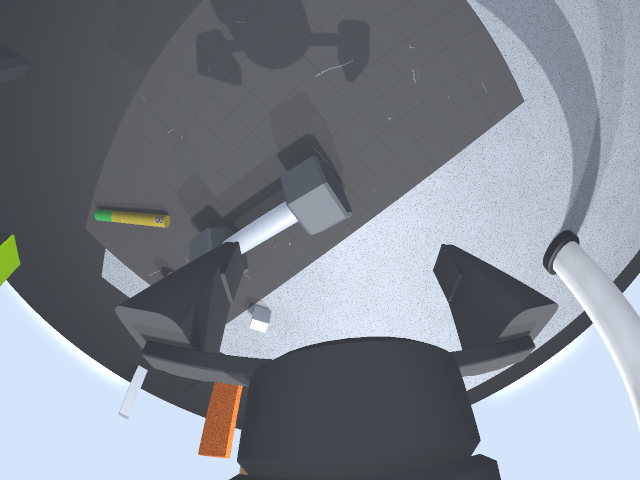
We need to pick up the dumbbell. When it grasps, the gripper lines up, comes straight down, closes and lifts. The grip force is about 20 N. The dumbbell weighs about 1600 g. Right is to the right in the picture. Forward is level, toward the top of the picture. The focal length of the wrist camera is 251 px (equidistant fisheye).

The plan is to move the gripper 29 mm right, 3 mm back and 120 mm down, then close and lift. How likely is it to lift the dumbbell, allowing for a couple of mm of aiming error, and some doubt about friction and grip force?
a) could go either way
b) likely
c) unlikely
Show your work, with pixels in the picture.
Open fingertips: (313, 174) and (414, 178)
Their height above the table: 47 mm
Way in: a finger hits the dumbbell at (313, 189).
Answer: c
